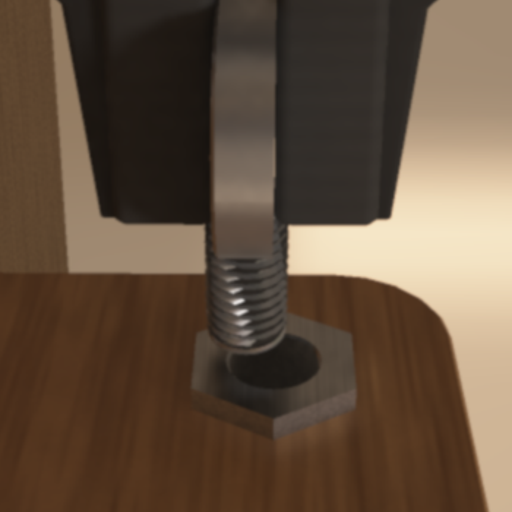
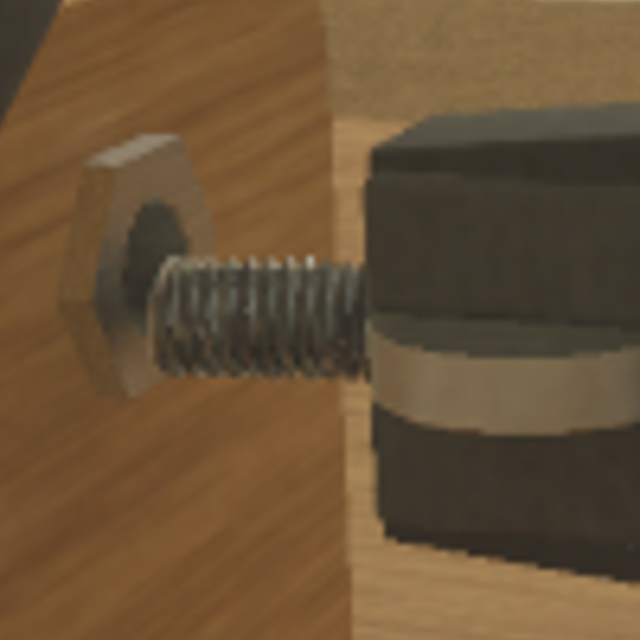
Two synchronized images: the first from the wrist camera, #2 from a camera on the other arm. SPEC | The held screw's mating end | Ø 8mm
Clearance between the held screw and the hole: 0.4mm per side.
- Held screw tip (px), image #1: (246, 329)
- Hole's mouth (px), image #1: (274, 359)
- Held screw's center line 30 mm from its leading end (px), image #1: (246, 60)
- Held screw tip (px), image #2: (168, 317)
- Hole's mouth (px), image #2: (156, 265)
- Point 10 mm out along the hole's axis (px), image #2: (298, 274)
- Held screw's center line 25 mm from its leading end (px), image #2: (544, 326)
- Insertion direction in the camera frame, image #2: [-0.98, -0.04, 0.22]
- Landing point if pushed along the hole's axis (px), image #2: (141, 315)
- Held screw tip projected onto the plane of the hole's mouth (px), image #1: (246, 345)
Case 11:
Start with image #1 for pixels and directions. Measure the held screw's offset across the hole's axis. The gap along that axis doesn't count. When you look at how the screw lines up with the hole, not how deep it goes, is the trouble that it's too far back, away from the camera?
Yes
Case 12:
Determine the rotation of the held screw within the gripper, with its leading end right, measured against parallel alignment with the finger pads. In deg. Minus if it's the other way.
0
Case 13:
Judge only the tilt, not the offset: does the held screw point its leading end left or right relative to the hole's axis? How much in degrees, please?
0°
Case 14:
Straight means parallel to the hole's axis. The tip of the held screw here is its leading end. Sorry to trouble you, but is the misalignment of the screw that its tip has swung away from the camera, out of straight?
Yes
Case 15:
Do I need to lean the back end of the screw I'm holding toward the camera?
No.
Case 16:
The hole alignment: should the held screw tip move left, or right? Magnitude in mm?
Right, 3 mm
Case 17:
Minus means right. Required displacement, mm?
-3 mm
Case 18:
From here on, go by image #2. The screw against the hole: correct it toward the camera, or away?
away
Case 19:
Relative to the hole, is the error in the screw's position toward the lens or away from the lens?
Toward the lens
